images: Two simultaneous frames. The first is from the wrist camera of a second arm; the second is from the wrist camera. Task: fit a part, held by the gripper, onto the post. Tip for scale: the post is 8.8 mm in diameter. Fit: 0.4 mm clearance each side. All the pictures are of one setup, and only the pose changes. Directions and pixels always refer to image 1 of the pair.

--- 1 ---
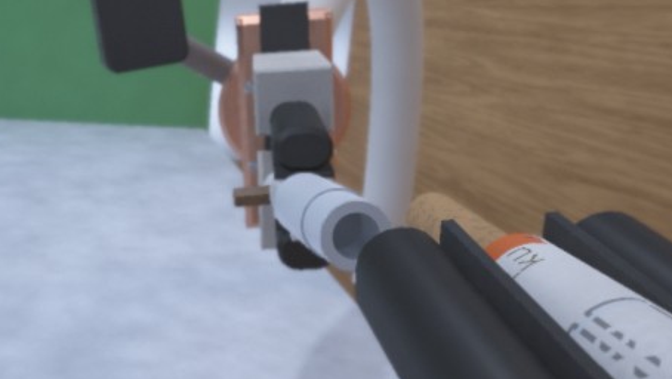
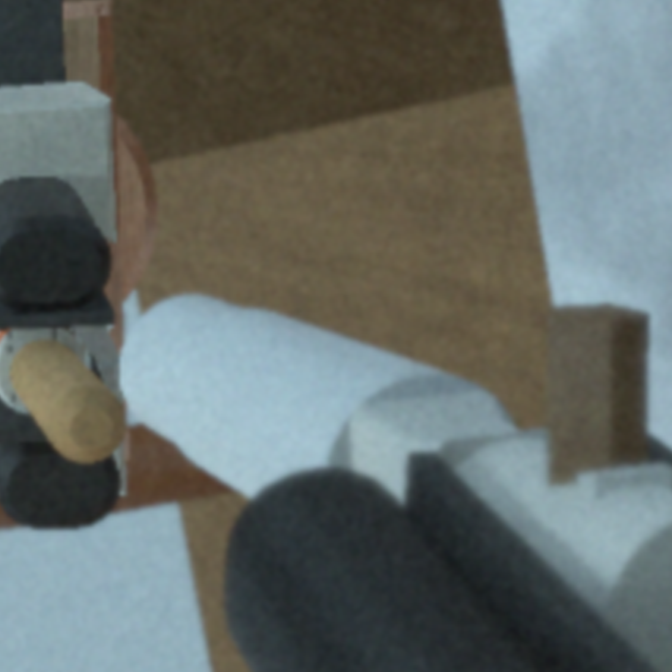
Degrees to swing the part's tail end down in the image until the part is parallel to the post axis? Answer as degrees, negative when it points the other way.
-8
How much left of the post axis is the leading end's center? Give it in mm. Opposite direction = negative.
+8.5
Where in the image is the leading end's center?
(356, 236)

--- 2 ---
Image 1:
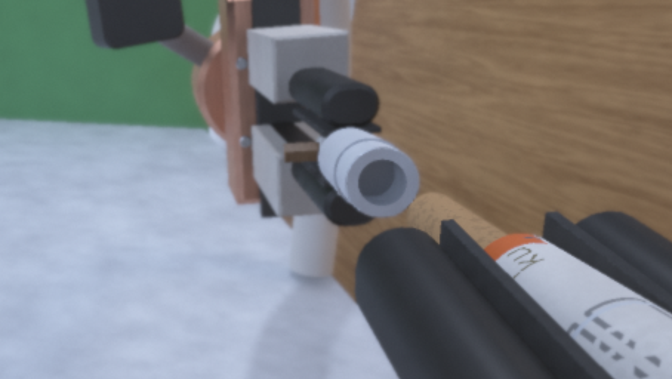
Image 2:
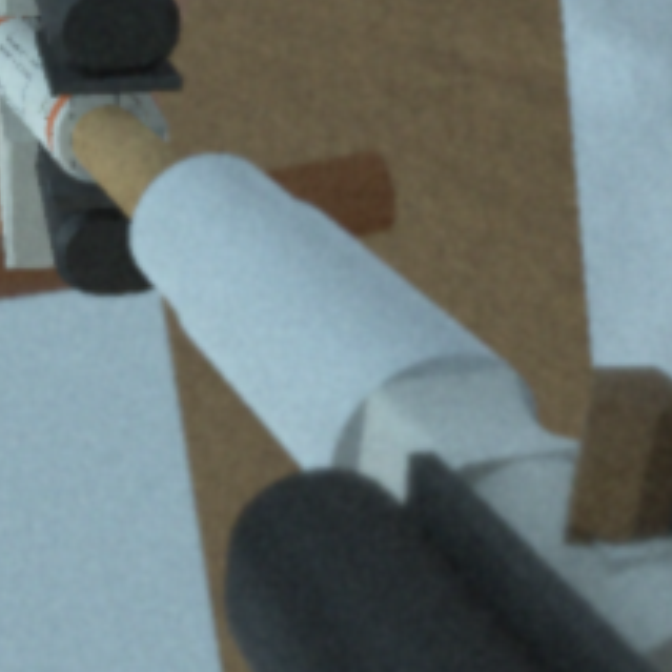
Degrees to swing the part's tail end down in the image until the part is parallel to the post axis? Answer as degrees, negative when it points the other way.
-6
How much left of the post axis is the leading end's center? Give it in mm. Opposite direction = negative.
+2.0
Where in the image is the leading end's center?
(382, 182)
